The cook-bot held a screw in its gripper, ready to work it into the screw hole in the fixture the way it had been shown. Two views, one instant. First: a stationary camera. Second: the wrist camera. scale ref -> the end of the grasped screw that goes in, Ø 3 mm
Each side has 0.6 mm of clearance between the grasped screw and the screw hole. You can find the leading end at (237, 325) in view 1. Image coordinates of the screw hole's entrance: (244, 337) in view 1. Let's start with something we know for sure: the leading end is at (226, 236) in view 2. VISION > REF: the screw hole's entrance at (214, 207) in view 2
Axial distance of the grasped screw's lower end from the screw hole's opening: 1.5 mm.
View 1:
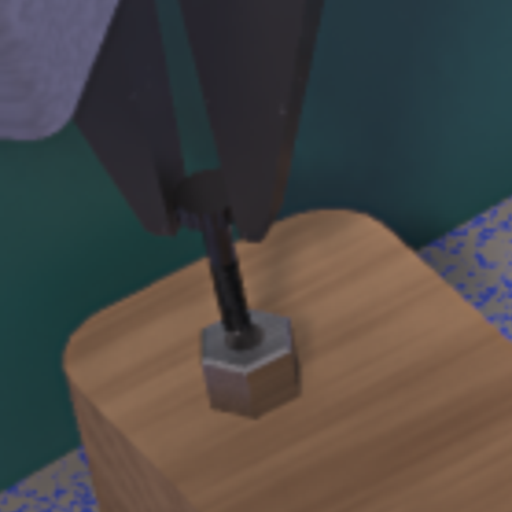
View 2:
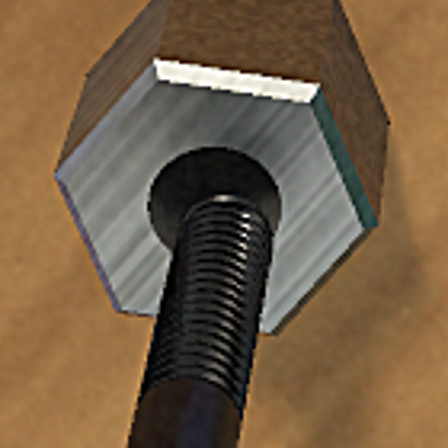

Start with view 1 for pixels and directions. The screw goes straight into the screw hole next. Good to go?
Yes. It's lined up and straight, so guide it straight in.
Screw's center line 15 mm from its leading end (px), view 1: (211, 207)
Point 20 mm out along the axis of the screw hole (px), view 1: (210, 179)
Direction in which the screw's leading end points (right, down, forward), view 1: [0.13, 0.81, 0.57]
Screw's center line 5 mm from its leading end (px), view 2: (204, 338)
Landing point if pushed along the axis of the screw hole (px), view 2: (232, 207)
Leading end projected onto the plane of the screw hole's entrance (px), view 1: (239, 336)
